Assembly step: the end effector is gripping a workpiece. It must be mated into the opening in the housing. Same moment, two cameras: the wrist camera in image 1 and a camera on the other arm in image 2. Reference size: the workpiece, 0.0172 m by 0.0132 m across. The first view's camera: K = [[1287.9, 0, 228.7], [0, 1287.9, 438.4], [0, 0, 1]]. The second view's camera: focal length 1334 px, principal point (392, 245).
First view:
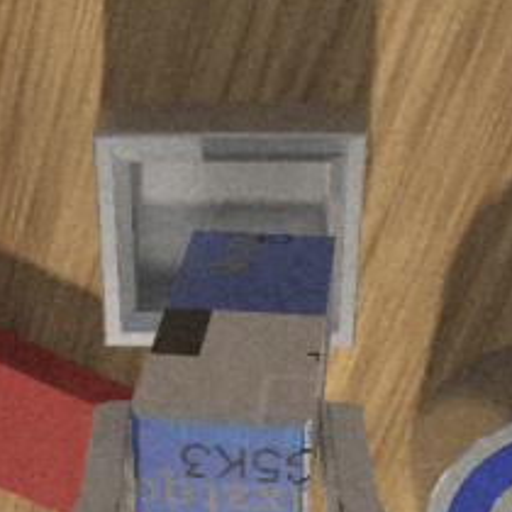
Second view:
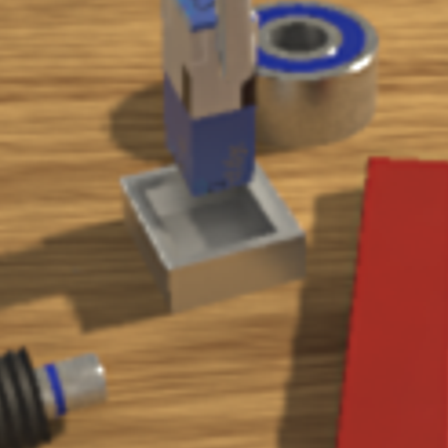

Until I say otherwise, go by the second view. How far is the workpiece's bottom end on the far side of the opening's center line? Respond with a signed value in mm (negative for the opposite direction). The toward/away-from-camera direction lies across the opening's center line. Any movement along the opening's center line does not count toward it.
4.5
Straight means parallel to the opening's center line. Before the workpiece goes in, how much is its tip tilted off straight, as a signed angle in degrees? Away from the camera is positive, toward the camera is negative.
+7°
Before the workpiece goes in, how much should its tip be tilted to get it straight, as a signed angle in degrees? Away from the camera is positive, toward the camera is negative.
-7°
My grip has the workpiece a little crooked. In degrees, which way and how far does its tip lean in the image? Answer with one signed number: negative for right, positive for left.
2°
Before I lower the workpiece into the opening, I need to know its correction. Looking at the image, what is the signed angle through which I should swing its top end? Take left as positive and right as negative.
2°
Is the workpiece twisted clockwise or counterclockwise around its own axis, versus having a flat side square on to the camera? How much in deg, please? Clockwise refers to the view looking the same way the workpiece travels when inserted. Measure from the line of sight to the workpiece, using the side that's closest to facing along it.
counterclockwise, 20 degrees
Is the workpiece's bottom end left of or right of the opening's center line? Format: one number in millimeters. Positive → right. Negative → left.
0.2
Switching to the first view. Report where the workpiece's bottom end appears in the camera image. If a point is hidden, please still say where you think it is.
(264, 279)
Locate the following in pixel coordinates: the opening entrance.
(229, 246)
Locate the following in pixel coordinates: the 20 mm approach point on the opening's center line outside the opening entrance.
(230, 319)
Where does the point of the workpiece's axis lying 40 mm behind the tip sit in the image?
(222, 459)
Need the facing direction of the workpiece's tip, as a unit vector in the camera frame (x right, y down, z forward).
[0.12, -0.54, 0.83]
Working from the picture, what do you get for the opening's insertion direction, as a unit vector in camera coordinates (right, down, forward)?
[0.00, -0.54, 0.84]
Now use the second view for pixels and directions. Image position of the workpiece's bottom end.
(209, 166)
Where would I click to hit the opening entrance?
(210, 204)
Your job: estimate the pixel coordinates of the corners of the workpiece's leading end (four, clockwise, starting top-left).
(171, 149), (222, 137), (247, 183), (195, 196)
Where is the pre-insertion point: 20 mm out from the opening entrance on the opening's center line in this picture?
(205, 124)
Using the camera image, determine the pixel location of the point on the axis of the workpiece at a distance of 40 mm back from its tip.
(208, 7)
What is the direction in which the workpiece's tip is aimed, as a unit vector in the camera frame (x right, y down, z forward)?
[-0.09, 0.70, 0.70]
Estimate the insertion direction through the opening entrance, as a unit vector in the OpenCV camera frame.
[-0.04, 0.78, 0.62]
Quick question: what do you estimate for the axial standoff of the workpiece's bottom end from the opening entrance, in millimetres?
6.5 mm
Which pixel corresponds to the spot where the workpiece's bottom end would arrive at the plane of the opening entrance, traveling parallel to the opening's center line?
(210, 191)
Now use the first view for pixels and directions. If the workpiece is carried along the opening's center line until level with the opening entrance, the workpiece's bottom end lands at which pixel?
(263, 257)
